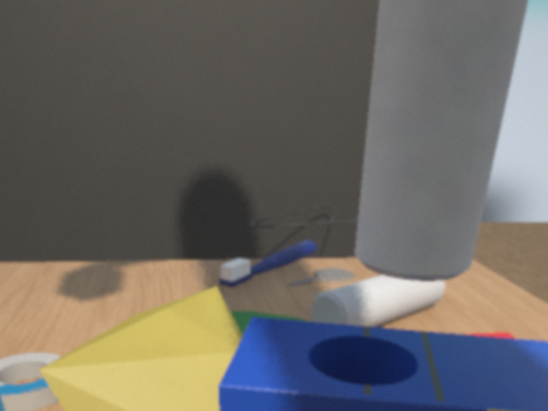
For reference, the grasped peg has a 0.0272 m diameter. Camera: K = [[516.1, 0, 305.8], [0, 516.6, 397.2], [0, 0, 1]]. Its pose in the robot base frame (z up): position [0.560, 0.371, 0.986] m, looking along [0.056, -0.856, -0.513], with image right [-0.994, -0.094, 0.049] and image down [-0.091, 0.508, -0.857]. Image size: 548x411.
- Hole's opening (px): x=363, y=358
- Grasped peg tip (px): x=411, y=265
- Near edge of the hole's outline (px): x=357, y=384
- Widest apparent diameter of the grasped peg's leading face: 98 px
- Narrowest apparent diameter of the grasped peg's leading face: 27 px
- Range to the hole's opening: 13.4 cm
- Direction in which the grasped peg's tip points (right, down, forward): [-0.05, 0.86, 0.51]
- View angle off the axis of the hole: 64°
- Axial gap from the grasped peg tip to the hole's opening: 24 mm
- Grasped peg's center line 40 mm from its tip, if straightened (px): x=441, y=67
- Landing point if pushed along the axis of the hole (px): x=397, y=355
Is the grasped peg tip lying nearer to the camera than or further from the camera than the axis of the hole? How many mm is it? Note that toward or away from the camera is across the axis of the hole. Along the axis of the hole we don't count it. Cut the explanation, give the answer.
Further, 4 mm
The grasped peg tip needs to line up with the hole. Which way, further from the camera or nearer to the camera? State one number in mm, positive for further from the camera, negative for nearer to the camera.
-4
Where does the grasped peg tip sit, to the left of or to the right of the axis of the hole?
Right
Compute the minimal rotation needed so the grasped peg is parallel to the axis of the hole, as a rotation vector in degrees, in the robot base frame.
[0, 0, 0]
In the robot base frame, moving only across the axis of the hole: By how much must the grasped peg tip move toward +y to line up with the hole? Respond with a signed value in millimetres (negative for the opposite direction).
3
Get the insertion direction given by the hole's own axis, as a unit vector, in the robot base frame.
[0.00, 0.00, -1.00]
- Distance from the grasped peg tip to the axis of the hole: 10 mm
